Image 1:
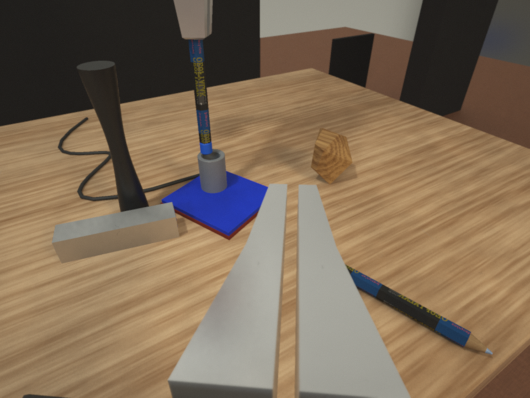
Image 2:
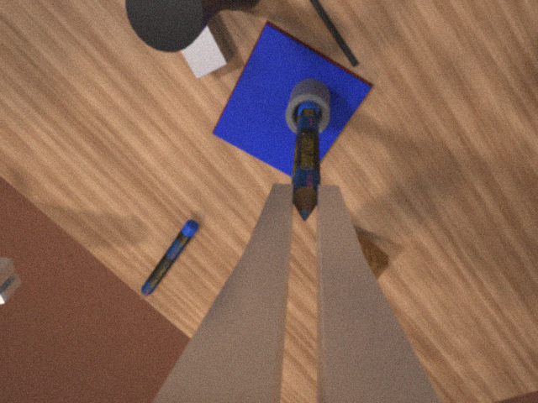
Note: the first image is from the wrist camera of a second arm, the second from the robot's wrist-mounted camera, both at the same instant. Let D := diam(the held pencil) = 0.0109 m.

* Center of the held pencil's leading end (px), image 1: (206, 152)
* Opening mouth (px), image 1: (211, 154)
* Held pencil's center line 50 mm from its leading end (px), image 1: (201, 97)
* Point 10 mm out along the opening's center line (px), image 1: (210, 144)
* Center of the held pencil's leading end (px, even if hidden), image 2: (308, 110)
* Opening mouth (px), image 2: (307, 116)
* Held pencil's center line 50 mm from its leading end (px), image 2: (307, 146)
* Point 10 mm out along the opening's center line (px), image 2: (306, 122)
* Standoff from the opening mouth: 2.0 mm
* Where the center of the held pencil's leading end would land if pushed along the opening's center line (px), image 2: (308, 109)
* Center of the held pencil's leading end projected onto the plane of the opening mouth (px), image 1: (206, 154)
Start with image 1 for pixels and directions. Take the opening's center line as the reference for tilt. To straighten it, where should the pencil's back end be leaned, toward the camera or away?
It should be leaned toward the camera.
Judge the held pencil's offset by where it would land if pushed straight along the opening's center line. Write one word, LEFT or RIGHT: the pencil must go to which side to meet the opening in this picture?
RIGHT
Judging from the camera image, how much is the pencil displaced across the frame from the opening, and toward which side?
3.8 mm toward the left
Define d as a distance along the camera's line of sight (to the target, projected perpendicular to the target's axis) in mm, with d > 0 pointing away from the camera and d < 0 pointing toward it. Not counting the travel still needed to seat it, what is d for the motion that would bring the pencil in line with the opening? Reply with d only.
-1.5
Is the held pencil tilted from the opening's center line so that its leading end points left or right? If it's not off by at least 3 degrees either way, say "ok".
ok
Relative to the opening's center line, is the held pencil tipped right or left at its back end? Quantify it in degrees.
0 degrees
